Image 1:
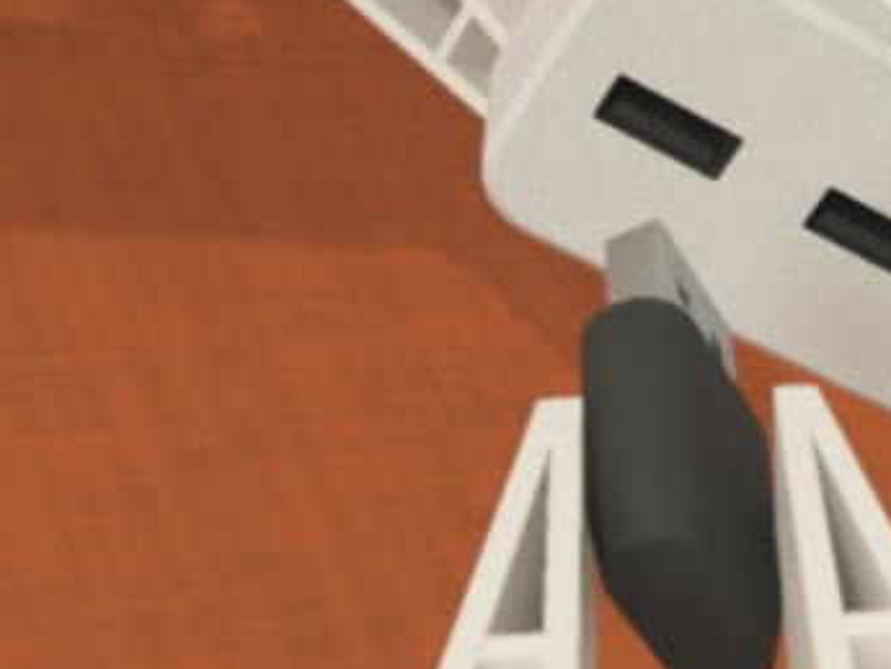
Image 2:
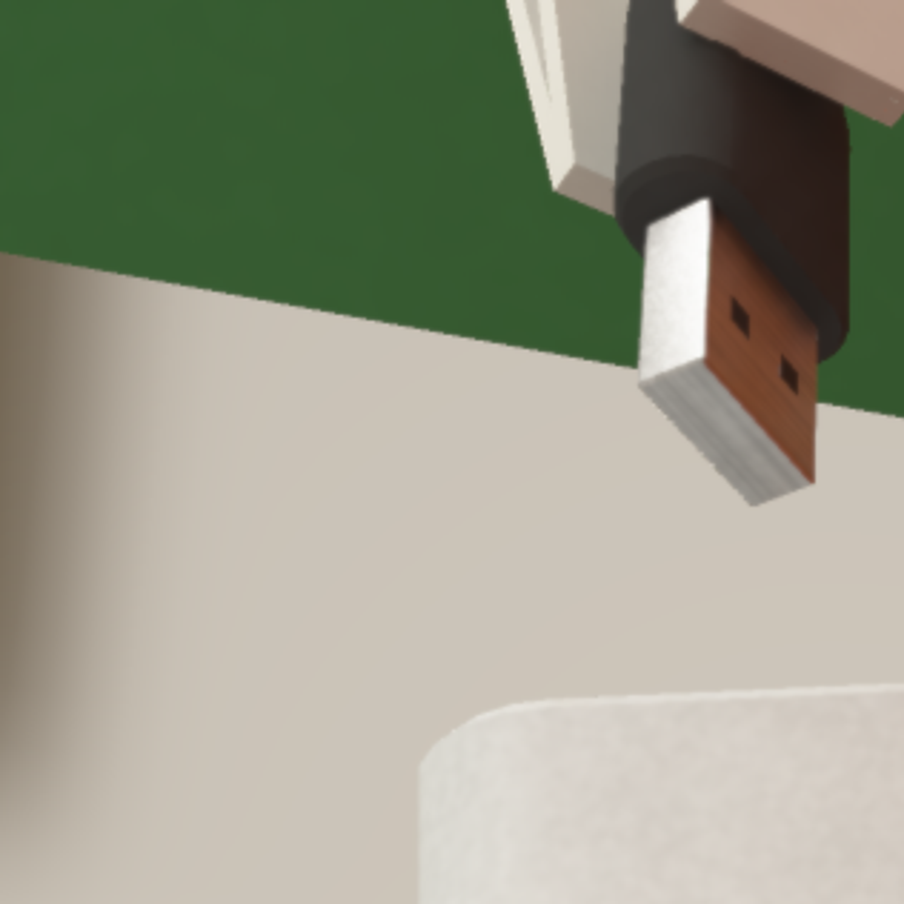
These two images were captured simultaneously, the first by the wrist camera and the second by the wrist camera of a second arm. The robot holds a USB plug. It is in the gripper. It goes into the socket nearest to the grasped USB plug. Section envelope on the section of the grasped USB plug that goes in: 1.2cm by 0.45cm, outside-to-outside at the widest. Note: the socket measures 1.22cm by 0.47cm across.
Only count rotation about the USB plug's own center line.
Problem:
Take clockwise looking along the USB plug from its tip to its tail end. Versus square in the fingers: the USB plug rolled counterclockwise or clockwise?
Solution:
Clockwise
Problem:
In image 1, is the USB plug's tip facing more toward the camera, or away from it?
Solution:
Away
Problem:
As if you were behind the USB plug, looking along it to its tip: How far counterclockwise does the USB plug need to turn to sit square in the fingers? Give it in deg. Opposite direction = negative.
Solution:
-25
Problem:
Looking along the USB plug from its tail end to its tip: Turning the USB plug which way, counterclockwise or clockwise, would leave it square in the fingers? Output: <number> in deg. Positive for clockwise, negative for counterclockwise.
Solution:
25
